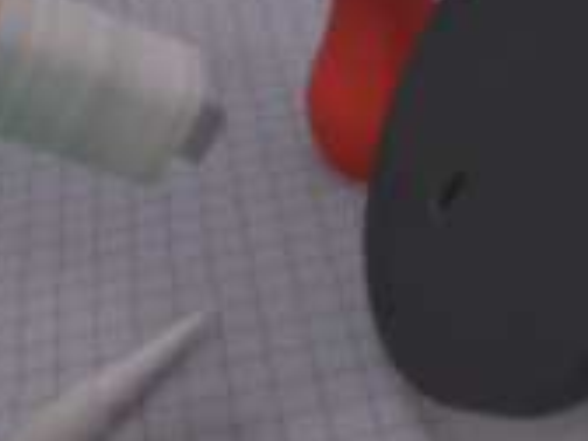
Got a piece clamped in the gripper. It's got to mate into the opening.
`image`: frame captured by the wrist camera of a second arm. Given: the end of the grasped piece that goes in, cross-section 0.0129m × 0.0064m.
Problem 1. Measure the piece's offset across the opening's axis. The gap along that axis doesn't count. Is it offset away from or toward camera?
Toward

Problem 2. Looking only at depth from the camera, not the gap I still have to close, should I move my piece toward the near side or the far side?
Toward the far side.

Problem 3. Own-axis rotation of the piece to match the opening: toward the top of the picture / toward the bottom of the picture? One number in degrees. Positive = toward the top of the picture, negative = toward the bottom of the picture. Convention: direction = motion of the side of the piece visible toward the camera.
7.3

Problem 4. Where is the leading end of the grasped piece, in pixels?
(213, 133)

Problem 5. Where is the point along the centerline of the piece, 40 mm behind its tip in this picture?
(35, 69)

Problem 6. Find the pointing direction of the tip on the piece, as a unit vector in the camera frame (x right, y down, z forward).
[0.80, 0.27, 0.53]

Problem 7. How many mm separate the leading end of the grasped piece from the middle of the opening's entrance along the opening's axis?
63 mm

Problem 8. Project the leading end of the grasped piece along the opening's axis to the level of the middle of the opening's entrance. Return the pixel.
(456, 209)

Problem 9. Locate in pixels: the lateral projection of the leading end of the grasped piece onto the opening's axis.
(209, 115)

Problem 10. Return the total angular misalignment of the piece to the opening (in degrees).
2.7°
